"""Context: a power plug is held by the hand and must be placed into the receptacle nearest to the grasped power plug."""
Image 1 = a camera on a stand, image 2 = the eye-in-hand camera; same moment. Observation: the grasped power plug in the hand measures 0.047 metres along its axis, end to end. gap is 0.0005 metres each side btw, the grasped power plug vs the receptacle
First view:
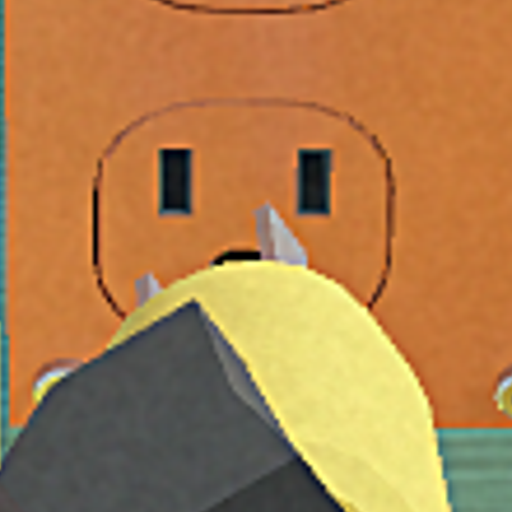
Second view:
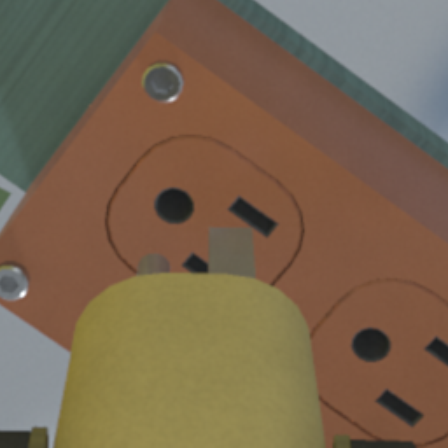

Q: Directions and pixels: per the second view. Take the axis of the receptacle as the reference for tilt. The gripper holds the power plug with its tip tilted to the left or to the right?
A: The tip is tilted to the left.
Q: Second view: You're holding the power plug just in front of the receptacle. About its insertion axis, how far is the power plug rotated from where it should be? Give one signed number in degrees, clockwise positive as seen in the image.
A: -33°
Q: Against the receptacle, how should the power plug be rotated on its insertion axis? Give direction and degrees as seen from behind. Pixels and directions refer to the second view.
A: Clockwise 33°
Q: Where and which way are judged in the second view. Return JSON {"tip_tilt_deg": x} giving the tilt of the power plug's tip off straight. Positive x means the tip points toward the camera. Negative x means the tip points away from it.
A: {"tip_tilt_deg": 6}
